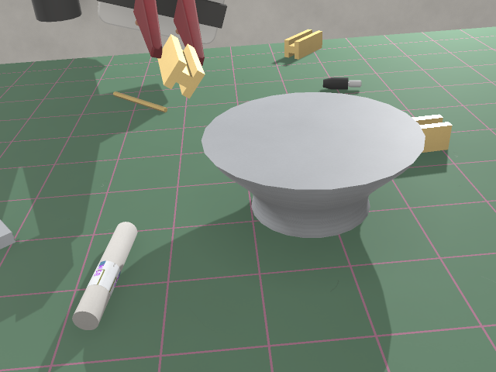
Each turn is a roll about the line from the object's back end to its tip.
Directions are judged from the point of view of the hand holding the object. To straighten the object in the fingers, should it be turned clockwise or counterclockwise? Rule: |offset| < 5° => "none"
Clockwise

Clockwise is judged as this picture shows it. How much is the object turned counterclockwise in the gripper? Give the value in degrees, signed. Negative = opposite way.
-19

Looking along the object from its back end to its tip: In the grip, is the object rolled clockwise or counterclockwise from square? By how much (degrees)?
Counterclockwise, 19°

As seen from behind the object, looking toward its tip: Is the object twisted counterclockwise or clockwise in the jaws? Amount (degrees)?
Counterclockwise, 19°
